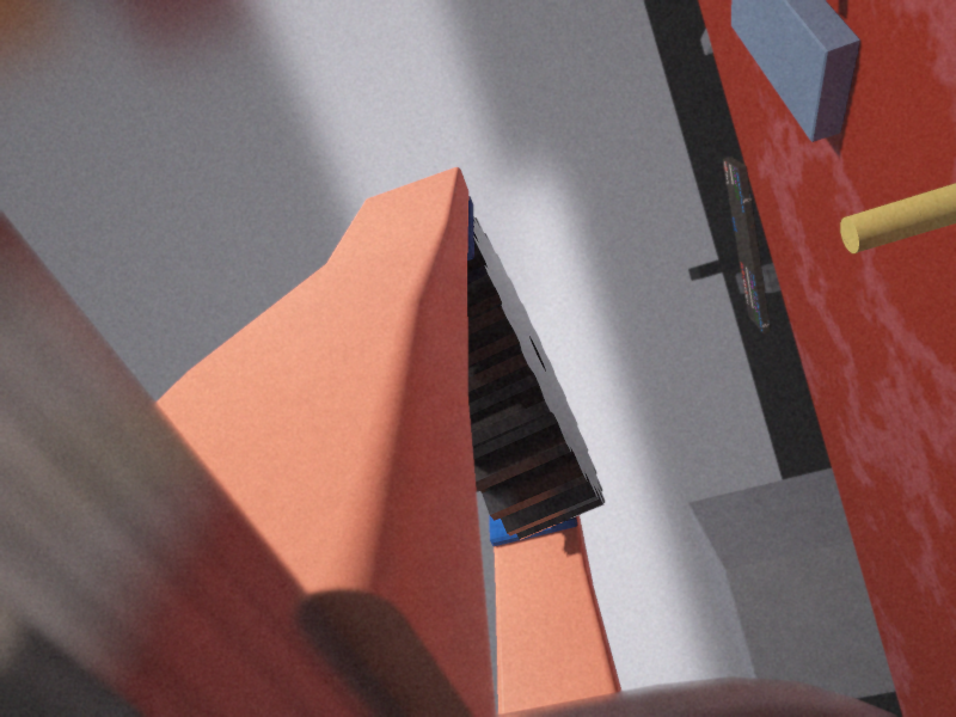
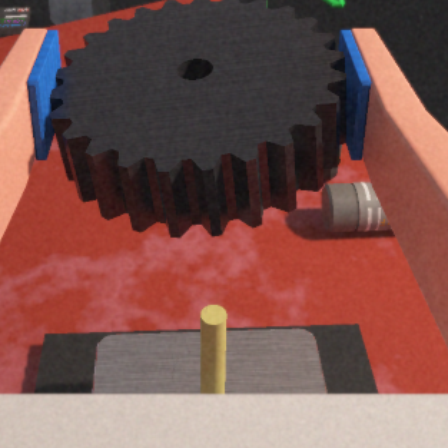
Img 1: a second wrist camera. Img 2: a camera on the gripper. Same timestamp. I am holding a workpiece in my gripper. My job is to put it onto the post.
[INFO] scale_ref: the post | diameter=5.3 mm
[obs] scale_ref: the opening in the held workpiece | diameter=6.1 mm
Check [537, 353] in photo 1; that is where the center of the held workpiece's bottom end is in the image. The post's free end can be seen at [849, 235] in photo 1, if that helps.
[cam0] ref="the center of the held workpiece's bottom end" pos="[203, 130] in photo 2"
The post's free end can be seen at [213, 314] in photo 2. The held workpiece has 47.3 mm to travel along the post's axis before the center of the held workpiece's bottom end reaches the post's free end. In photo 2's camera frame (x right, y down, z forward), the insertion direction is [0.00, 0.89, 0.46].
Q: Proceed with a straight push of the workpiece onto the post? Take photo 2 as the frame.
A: Not yet. Swing the workpiece's back end 6° to the right and 6° away from the viewer, pivoting on its leading end. Move the workpiece 2.2 mm to the right and 3.1 mm away from the viewer. Then slide it straight on.
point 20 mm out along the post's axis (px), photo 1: [708, 278]
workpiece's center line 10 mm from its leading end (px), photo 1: [479, 380]
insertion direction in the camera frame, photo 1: [0.94, -0.28, -0.18]
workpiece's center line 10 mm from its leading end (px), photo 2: [196, 83]
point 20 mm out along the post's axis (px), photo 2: [214, 239]
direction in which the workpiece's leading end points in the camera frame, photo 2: [0.11, 0.84, 0.54]
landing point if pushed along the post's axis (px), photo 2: [202, 326]
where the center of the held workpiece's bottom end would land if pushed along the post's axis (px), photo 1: [860, 258]
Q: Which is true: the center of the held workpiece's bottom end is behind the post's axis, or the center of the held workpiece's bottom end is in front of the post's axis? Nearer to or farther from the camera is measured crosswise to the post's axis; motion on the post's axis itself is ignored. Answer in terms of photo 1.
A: in front
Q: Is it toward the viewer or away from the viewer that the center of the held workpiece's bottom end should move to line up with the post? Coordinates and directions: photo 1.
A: away
